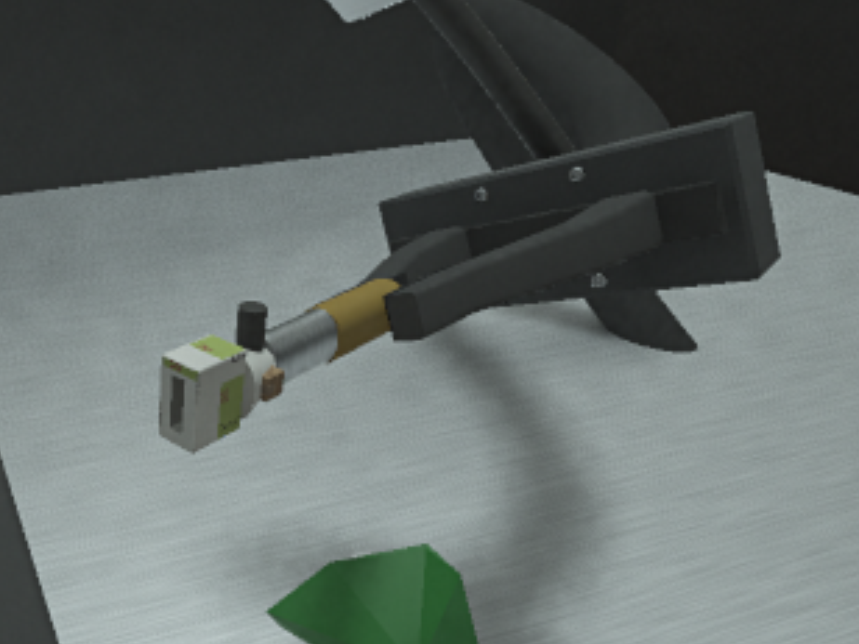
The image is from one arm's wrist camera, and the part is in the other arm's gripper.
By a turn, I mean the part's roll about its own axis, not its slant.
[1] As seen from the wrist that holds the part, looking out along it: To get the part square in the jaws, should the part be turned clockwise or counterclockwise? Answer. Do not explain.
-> clockwise
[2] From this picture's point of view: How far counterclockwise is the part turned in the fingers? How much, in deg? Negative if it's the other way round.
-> -24
